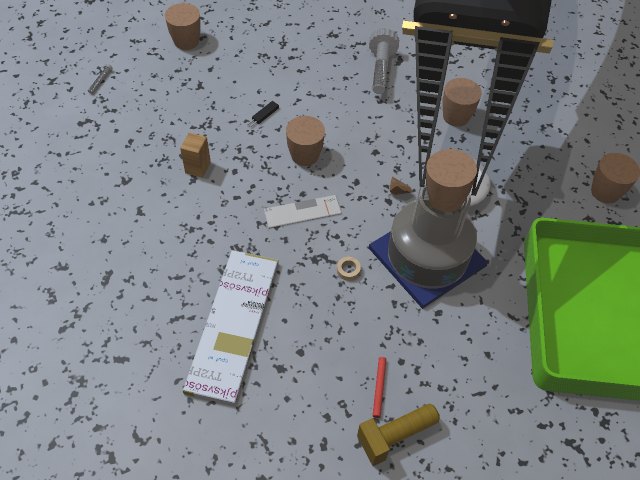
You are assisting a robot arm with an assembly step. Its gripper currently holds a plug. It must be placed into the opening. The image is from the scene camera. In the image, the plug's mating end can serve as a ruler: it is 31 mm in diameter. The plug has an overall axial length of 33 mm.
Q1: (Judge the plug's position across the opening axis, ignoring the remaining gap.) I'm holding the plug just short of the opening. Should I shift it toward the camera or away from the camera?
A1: I should shift it away from the camera.
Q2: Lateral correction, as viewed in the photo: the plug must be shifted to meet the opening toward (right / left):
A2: Left
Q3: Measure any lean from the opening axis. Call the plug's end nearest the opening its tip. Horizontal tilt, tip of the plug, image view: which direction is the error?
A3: Right
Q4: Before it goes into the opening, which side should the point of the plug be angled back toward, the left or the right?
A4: It should be angled back toward the left.
